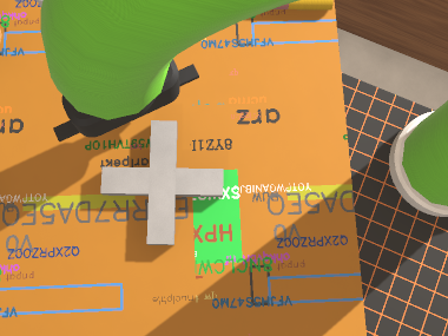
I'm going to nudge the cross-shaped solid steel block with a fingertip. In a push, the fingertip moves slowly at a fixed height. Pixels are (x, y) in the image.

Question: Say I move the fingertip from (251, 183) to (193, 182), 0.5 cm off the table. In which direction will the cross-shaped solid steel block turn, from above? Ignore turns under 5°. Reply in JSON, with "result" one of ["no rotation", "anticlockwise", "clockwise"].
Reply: {"result": "no rotation"}
